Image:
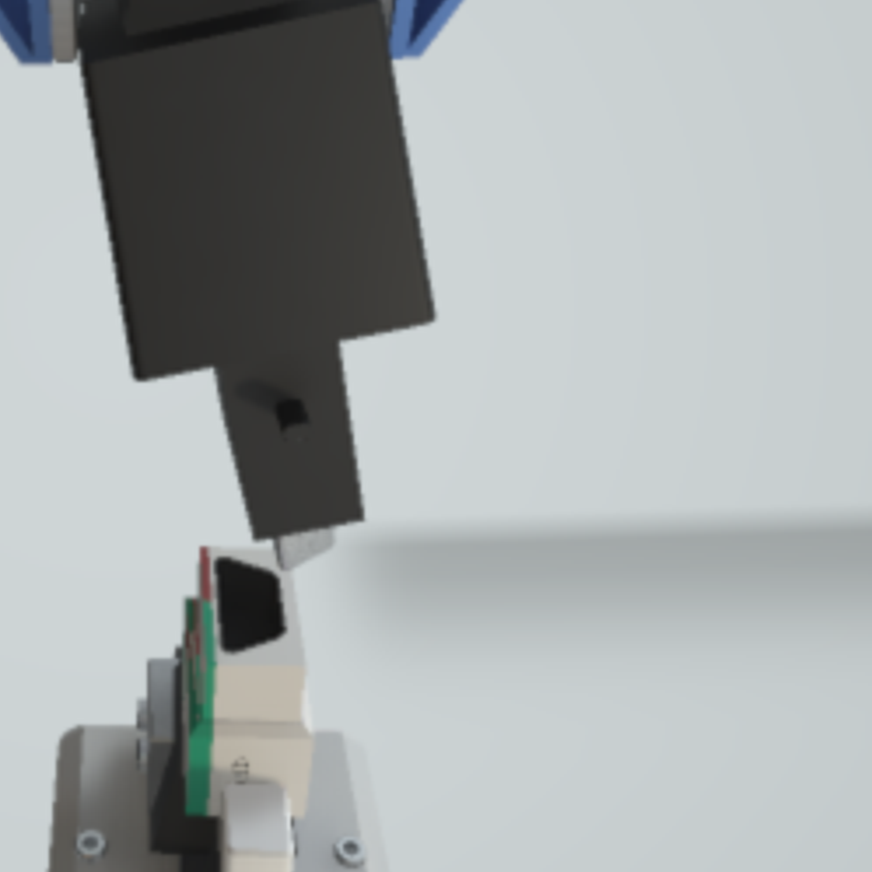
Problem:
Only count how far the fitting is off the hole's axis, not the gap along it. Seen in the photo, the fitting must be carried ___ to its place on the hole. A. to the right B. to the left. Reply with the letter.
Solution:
B
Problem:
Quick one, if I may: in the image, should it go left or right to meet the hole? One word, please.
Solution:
left
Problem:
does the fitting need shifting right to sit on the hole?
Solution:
no
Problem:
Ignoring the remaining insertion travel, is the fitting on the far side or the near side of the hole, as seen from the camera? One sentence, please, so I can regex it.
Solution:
It is on the near side.
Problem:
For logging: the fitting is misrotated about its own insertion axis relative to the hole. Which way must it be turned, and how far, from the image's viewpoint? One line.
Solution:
clockwise 4.3 degrees
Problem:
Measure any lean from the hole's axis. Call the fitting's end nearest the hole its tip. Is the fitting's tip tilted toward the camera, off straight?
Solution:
Yes.
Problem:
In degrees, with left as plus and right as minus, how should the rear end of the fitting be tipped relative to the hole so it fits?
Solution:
-12.6°
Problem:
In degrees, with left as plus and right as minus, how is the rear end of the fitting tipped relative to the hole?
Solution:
+12.6°
